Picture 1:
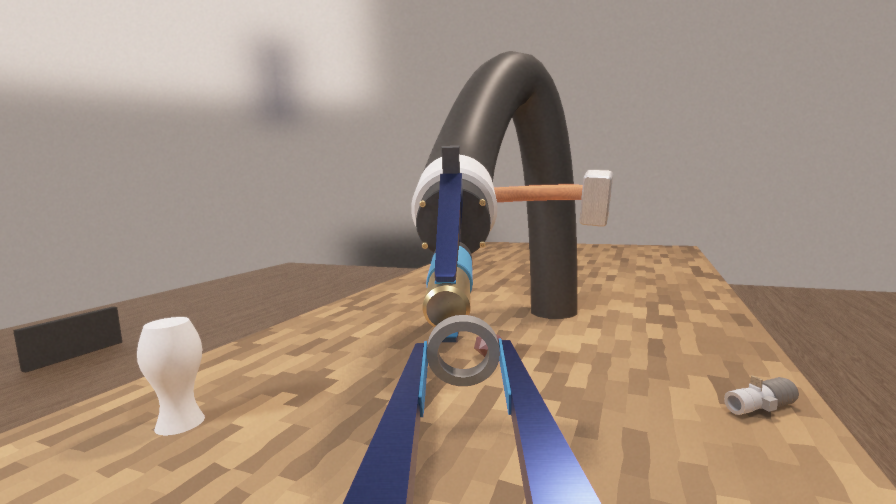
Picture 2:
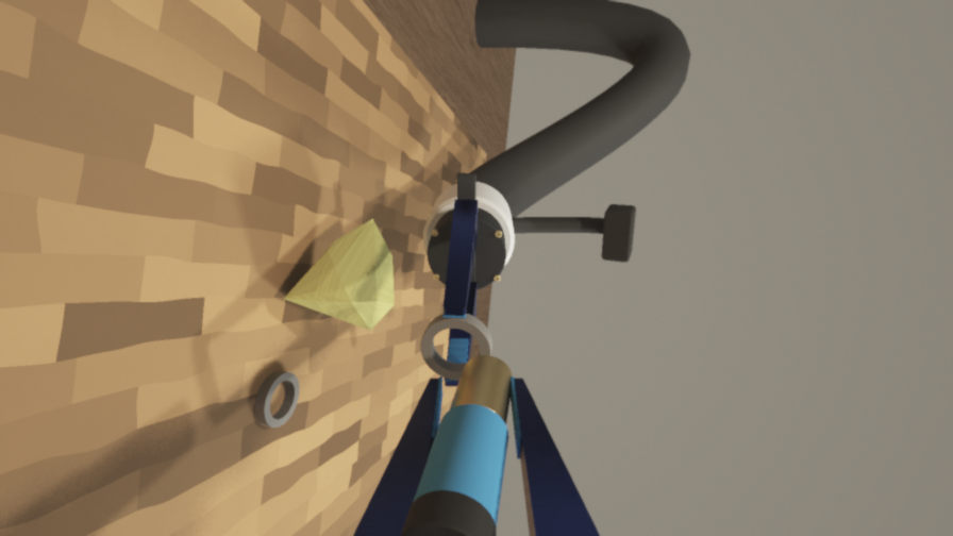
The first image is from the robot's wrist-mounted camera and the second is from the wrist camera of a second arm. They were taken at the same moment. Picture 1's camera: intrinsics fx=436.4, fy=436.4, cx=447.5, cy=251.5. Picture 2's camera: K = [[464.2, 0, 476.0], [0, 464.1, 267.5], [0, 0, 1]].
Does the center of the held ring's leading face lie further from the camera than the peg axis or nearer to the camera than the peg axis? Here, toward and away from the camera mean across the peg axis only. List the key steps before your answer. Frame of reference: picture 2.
Picture 2: leading end at (455, 350), peg at (487, 375)
Picture 1: leading end at (462, 347), peg at (446, 309)
Let g be the gap along the axis, d the offset away from picture 2's camera, and s the offset to the right in picture 2
s ≈ -17.8 mm
In picture 2 it looks 7.2 mm out along the axis: 0.56 g - 0.83 d - 0.06 s = 7.2
In picture 1 it looks 16.3 mm out along the axis: 0.38 g + 0.37 d - 0.85 s = 16.3
Solving: g = 6.2 mm, d = -3.2 mm
So: Nearer

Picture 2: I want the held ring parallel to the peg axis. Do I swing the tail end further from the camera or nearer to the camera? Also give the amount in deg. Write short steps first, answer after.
Leading end at (455, 350)
10 mm back along its center line: (458, 339)
If it were straight, that would be at (459, 340)
The difference has a component of 0.3 px nearer to the camera
At about 1.78 px/mm, that's 0.3 / 1.78 = 0.2 mm
Its tail end leans asin(0.2 / 10) = 1° that way, so its leading end points further from the camera
So: 1° further

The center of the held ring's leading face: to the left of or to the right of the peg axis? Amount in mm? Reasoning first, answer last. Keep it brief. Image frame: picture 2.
Leading end at (455, 350), peg at (487, 375)
Gap along the axis ≈ 6.3 mm
Pushed straight on, it lands at (452, 357)
Its miss has a component of 39.1 px to the left
Scale that way ≈ 2.2 px/mm
Offset = 39.1 / 2.2 = 17.8 mm
So: 17.8 mm left

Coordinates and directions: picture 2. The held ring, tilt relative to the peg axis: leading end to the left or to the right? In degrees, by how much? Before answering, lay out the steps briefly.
Leading end at (455, 350)
10 mm back along its center line: (458, 339)
If it were straight, that would be at (459, 340)
The difference has a component of 1.0 px to the left
At about 2.05 px/mm, that's 1.0 / 2.05 = 0.5 mm
Its tail end leans asin(0.5 / 10) = 3° that way, so its leading end points to the right
So: 3° right
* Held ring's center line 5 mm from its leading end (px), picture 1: (463, 352)
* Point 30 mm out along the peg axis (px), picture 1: (442, 337)
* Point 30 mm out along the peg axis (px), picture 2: (495, 343)
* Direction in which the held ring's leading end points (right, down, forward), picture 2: [-0.12, 0.37, -0.92]
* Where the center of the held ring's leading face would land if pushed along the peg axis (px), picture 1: (463, 341)

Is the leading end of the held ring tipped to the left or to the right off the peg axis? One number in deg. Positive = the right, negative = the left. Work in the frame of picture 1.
-2

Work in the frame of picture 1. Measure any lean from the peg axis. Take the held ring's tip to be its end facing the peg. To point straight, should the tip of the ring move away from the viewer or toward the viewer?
away
